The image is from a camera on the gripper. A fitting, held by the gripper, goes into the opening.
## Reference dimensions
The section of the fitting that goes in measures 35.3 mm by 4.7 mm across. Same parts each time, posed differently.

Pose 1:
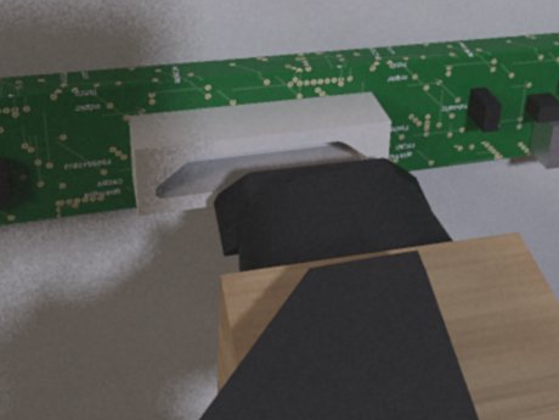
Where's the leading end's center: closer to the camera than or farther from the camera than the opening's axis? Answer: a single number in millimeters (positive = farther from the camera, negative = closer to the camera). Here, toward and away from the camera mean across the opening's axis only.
2.5

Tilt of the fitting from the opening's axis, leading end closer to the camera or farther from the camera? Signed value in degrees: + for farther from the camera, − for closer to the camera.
-8

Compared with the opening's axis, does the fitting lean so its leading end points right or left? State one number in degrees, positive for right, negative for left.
4

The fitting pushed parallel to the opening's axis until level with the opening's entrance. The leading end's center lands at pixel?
[311, 161]

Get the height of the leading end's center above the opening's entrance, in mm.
4.4

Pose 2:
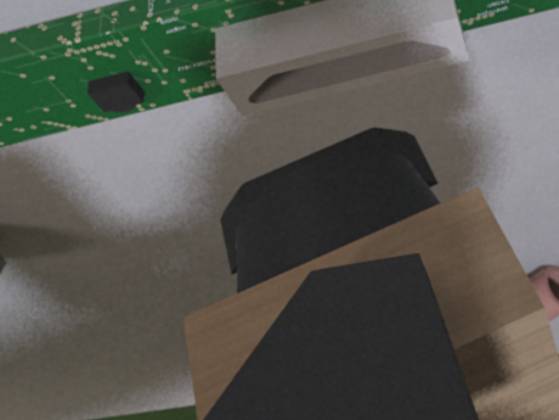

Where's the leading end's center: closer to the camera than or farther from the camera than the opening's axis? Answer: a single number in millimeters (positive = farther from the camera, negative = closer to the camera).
2.2

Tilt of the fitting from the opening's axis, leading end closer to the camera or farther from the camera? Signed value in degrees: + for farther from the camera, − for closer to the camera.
16

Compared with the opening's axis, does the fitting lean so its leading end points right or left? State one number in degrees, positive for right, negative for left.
-10

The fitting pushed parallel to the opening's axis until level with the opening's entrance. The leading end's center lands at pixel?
[305, 81]

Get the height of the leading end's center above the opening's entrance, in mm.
17.3

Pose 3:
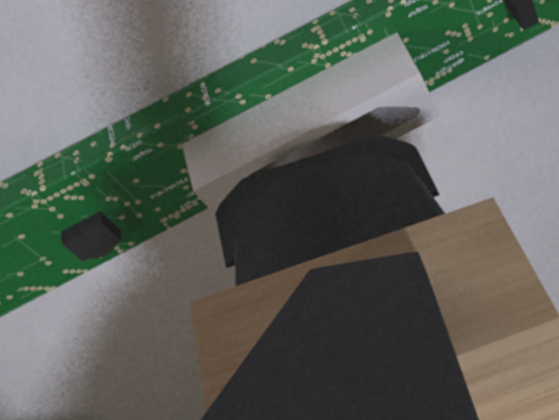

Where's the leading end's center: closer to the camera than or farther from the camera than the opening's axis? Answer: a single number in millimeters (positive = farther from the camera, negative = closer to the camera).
-4.2

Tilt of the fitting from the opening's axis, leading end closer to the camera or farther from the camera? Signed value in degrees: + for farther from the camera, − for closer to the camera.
7

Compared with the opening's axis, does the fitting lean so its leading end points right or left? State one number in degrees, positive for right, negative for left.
2

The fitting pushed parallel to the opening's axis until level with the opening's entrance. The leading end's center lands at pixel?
[304, 141]

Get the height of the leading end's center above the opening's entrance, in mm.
5.7

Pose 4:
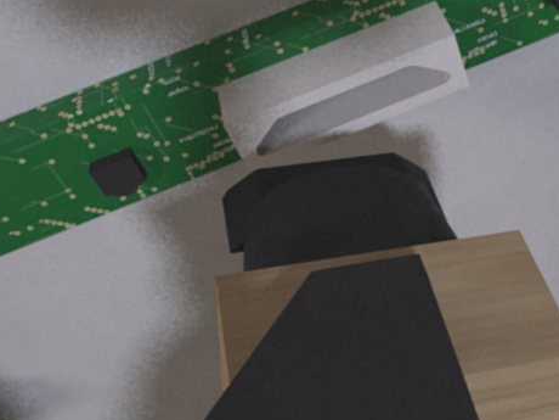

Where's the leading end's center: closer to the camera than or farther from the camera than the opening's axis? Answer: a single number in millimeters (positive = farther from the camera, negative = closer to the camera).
1.7

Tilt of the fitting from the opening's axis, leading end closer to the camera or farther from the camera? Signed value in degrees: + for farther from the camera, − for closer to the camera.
0

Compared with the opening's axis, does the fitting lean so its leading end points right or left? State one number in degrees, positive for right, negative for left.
0

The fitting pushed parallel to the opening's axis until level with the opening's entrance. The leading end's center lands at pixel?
[312, 125]

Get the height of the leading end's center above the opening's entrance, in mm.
12.0

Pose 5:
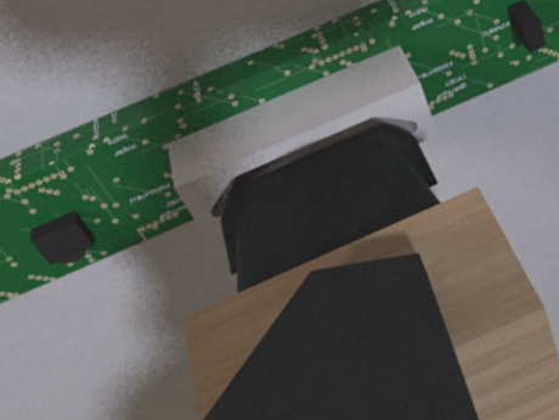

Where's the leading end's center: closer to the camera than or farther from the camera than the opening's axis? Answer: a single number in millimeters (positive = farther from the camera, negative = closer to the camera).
0.0

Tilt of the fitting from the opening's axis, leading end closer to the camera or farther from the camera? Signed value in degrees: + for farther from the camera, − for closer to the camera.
0

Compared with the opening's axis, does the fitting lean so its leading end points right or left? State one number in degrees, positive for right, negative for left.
0

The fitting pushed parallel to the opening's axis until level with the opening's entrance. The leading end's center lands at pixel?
[311, 160]

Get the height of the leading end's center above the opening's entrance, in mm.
0.8

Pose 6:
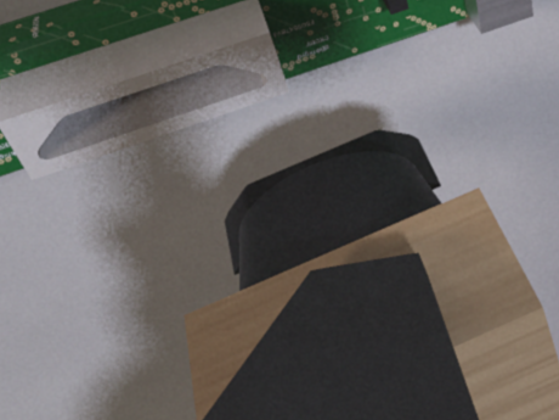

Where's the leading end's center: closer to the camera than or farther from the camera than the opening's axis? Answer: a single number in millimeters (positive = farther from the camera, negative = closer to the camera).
14.4

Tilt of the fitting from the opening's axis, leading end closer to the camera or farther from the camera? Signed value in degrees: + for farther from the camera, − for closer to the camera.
1

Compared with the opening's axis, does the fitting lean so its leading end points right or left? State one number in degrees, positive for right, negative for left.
1

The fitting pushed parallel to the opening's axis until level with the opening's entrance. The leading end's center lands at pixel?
[306, 135]

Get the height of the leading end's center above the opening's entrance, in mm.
8.2

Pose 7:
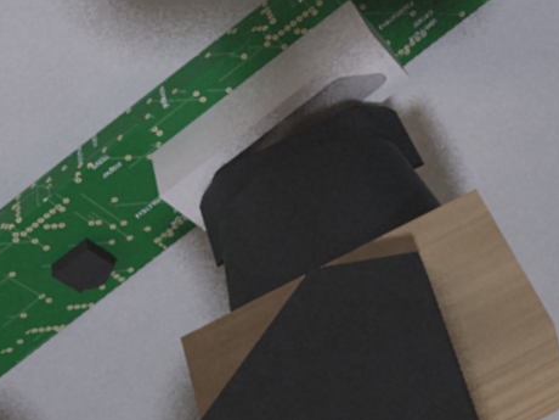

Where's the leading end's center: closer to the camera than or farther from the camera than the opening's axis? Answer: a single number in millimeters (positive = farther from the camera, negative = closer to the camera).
-0.5

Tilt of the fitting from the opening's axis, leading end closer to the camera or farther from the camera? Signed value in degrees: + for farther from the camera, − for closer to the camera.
-10

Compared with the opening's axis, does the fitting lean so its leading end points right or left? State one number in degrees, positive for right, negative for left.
0

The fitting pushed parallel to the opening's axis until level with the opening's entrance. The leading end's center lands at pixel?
[287, 134]

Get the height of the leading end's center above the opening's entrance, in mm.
2.7

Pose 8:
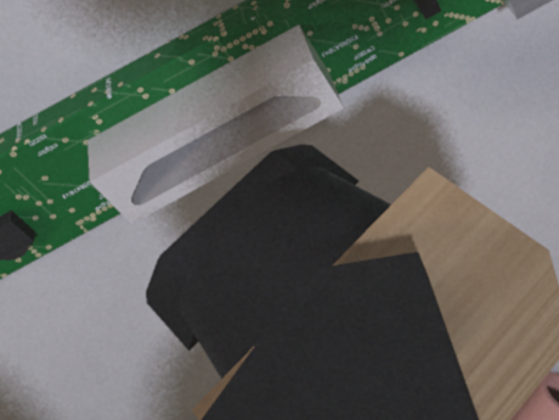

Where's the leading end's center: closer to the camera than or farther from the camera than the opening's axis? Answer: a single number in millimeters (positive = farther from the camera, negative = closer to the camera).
-1.3

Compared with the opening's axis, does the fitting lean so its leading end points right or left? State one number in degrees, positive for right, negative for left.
-25

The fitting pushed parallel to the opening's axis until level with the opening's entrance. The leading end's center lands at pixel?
[207, 141]

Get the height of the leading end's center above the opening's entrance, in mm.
17.3
